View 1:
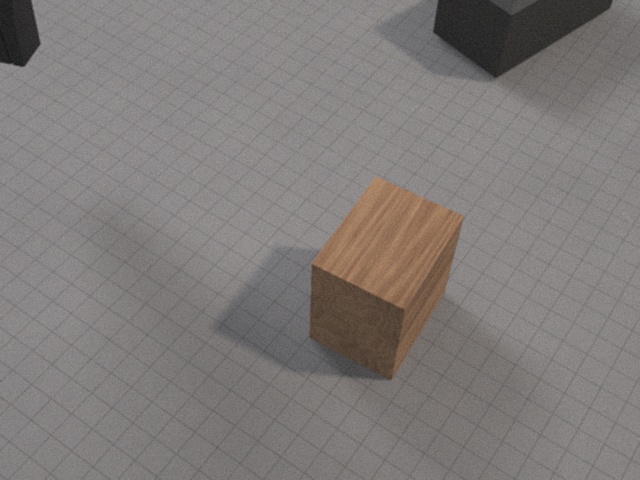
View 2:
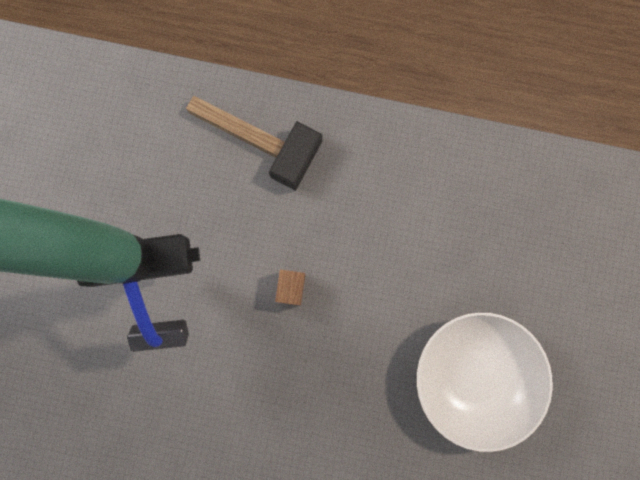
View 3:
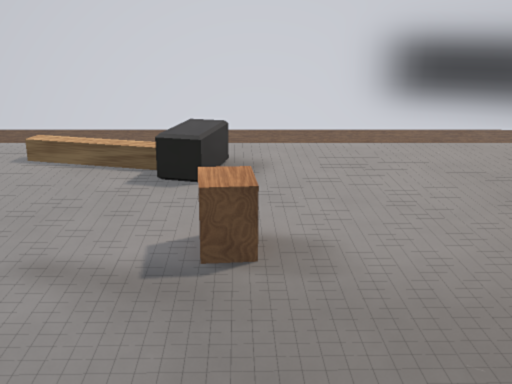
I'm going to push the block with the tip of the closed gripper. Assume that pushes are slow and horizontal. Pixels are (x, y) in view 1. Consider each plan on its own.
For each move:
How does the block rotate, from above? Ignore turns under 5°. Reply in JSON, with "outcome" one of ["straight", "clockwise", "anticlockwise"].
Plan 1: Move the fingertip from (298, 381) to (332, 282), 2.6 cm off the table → {"outcome": "clockwise"}
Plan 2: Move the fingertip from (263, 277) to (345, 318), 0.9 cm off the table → {"outcome": "anticlockwise"}
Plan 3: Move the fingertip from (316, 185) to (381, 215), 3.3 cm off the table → {"outcome": "clockwise"}
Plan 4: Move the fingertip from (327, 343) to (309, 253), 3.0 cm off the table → {"outcome": "clockwise"}
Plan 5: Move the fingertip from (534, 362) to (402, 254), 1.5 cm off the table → {"outcome": "anticlockwise"}
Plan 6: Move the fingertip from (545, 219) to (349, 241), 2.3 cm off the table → {"outcome": "anticlockwise"}
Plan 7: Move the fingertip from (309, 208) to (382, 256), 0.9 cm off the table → {"outcome": "clockwise"}
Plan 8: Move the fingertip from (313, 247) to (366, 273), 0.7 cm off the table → {"outcome": "clockwise"}
